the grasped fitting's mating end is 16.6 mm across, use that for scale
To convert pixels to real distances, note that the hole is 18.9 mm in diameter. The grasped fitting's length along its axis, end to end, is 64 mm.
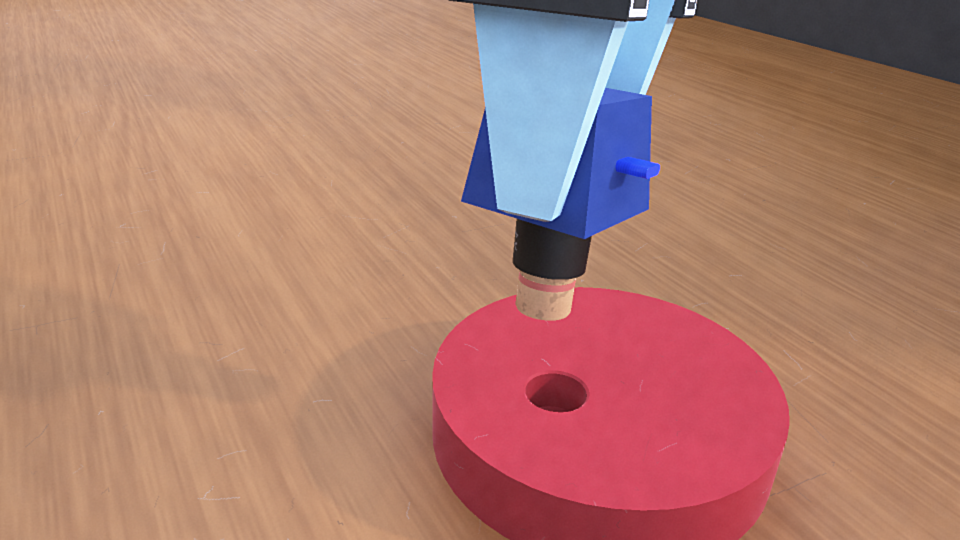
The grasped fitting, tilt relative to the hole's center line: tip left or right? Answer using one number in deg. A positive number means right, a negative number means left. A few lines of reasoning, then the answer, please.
Tip at [542, 308]
20 mm back along its center line: [551, 246]
If it were straight, that would be at [548, 249]
The difference has a component of 3.0 px right
At about 3.5 px/mm, that's 3.0 / 3.5 = 0.9 mm
Its back end leans asin(0.9 / 20) = 3° that way, so its tip points left
Final answer: -3
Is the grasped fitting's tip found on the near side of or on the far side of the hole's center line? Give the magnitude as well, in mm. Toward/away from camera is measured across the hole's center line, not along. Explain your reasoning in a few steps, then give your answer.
Tip at [542, 308], hole at [556, 390]
Gap along the axis ≈ 25.1 mm
Pushed straight in, it lands at [536, 376]
Its miss has a component of 12.2 px to the far side
Scale that way ≈ 1.98 px/mm
Offset = 12.2 / 1.98 = 6.2 mm
Final answer: Far side, 6.2 mm
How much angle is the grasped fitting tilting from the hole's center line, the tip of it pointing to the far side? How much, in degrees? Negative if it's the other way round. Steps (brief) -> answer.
If it were straight, the grasped fitting would be seen about 58° from end-on
It's seen about 66° from end-on
Its back end leans 66 - 58 = 8° to the far side, so its tip points to the near side
Final answer: -8
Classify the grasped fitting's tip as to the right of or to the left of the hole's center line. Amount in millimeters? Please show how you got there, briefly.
Tip at [542, 308], hole at [556, 390]
Gap along the axis ≈ 25.1 mm
Pushed straight in, it lands at [536, 376]
Its miss has a component of 20.6 px left
Scale that way ≈ 3.23 px/mm
Offset = 20.6 / 3.23 = 6.4 mm
Final answer: Left, 6.4 mm
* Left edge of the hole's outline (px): [525, 387]
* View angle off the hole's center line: 52°
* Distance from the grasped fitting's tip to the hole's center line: 8.9 mm
